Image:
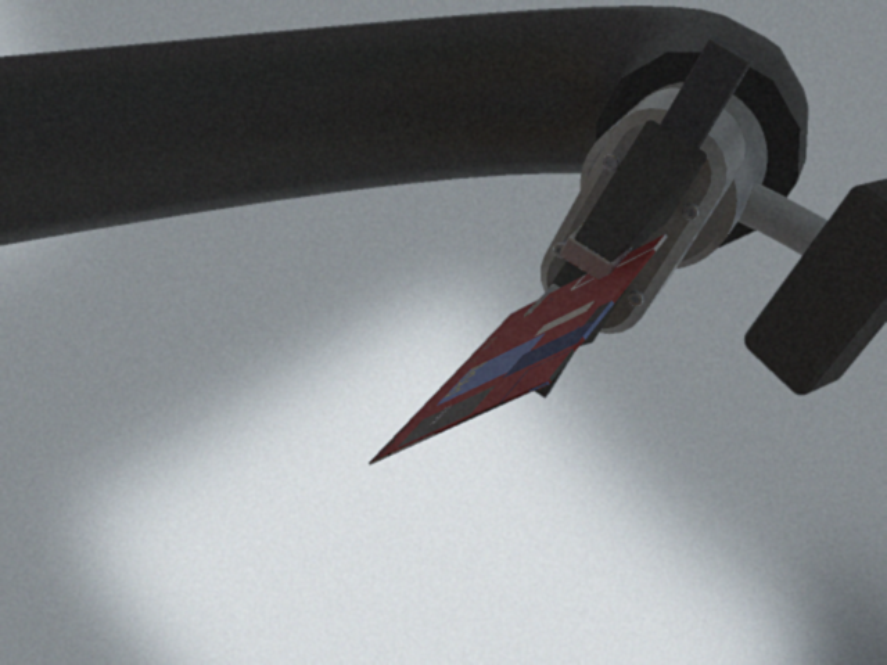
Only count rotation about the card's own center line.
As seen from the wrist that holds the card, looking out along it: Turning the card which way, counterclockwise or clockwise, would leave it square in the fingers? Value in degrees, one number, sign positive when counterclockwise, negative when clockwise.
-28
